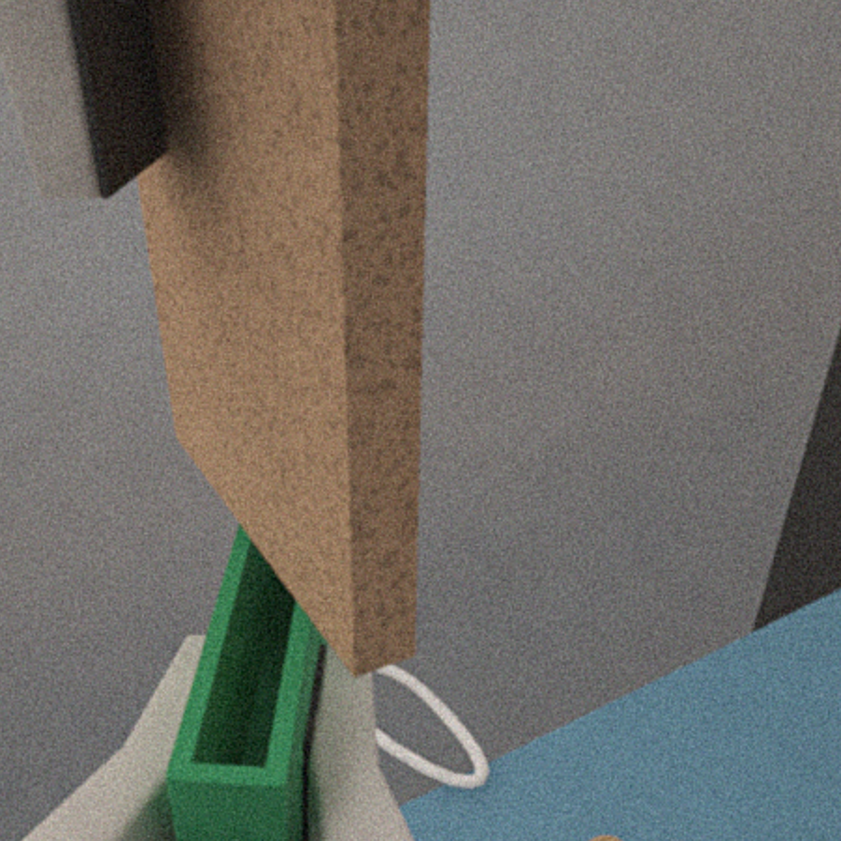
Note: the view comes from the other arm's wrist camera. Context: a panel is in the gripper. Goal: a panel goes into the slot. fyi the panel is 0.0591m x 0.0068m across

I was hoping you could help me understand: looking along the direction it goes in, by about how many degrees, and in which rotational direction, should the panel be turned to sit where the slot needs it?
30° clockwise
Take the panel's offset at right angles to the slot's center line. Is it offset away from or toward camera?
Away
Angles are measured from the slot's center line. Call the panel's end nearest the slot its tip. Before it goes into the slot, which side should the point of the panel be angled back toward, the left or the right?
It should be angled back toward the left.
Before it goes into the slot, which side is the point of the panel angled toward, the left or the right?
It's angled toward the right.
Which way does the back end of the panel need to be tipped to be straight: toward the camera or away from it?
The back end needs to be tipped toward the camera.
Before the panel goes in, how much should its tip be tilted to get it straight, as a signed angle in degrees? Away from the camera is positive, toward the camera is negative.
+3°
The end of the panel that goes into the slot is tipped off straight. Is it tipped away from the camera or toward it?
toward
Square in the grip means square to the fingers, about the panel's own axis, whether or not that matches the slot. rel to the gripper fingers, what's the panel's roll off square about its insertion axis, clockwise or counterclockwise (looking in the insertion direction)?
counterclockwise
